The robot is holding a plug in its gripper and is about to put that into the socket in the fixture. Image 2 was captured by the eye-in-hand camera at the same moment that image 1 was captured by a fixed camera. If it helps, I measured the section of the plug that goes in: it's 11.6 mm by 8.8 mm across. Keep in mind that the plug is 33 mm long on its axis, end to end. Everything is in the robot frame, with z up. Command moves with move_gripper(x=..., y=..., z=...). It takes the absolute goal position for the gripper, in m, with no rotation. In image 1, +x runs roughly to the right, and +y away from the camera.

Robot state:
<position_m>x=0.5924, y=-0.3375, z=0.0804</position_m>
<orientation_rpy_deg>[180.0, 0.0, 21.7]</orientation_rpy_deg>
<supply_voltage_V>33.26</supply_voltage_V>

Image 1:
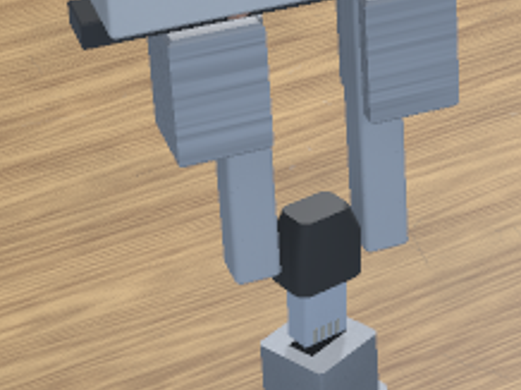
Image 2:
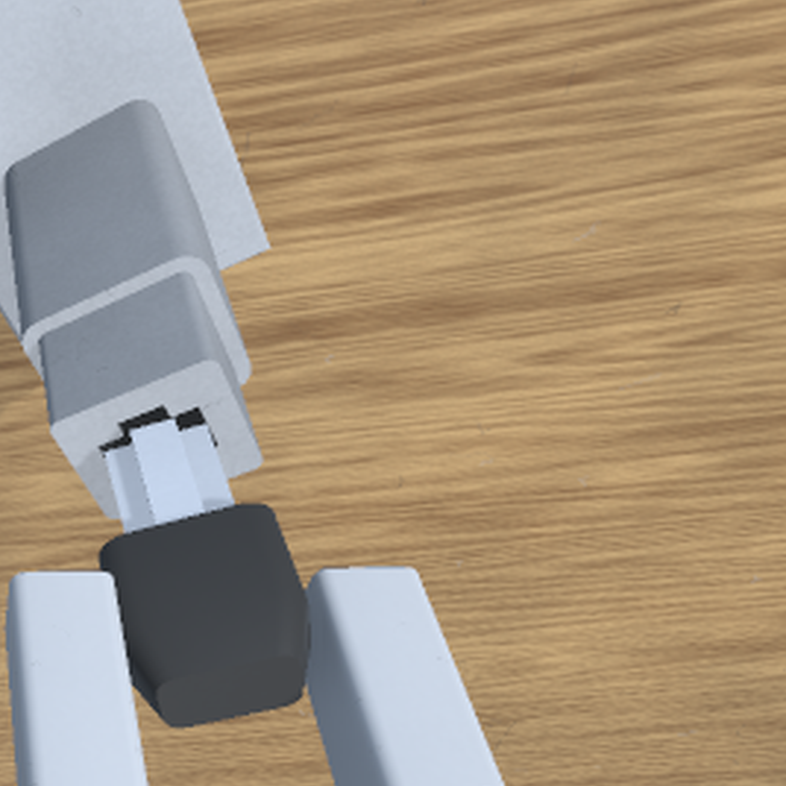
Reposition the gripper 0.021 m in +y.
move_gripper(x=0.5924, y=-0.3165, z=0.0804)
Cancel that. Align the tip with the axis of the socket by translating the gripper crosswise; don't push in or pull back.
move_gripper(x=0.5925, y=-0.3373, z=0.0804)
